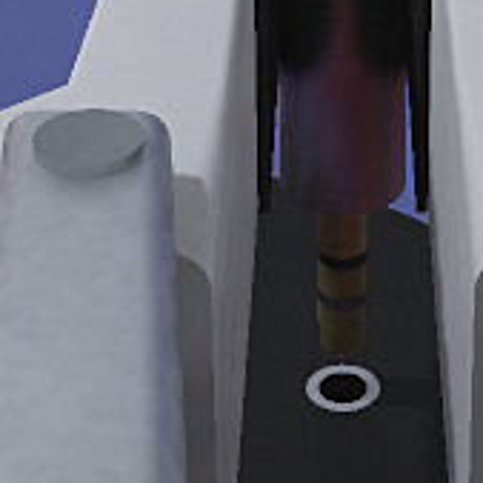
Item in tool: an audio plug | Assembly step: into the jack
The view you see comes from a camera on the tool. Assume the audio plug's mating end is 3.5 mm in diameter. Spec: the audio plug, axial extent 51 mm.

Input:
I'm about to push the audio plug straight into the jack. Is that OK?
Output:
Yes. It's lined up and straight, so slide it straight in.
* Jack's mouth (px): [342, 388]
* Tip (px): [342, 345]
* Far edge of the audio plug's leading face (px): [342, 335]
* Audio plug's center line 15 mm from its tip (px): [342, 169]
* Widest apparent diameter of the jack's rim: 49 px
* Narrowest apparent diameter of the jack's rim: 31 px
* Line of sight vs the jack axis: 53.0°
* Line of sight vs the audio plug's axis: 54.1°
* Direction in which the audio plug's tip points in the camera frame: [0.00, 0.94, 0.34]
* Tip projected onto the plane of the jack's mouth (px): [342, 388]
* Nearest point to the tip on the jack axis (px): [342, 345]
